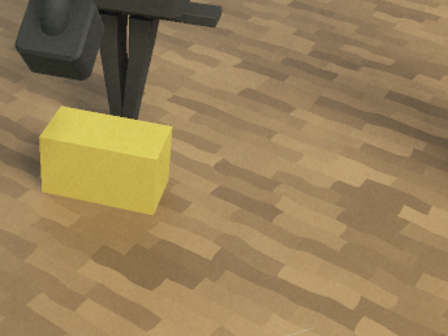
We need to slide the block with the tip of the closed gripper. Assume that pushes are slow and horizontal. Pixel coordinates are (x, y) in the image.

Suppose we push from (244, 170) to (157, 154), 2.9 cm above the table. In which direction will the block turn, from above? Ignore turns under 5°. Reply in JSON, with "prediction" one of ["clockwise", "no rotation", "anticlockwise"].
{"prediction": "no rotation"}
